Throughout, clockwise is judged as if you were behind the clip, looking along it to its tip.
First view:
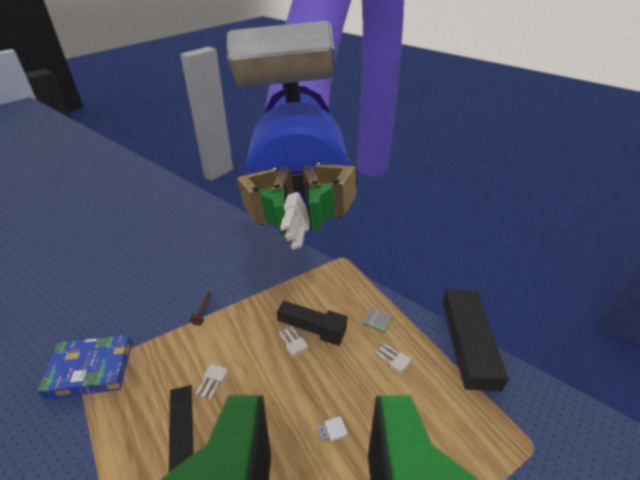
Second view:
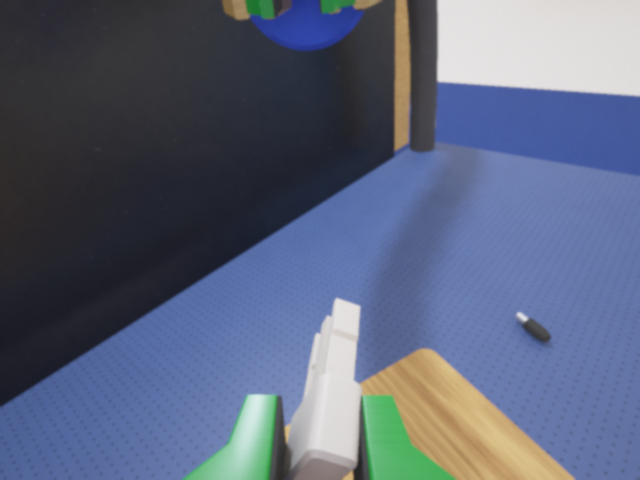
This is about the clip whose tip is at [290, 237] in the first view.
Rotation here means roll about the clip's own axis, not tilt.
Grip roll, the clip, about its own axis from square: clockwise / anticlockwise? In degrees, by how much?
19° clockwise
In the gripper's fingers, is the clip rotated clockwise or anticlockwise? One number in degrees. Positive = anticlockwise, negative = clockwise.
-19
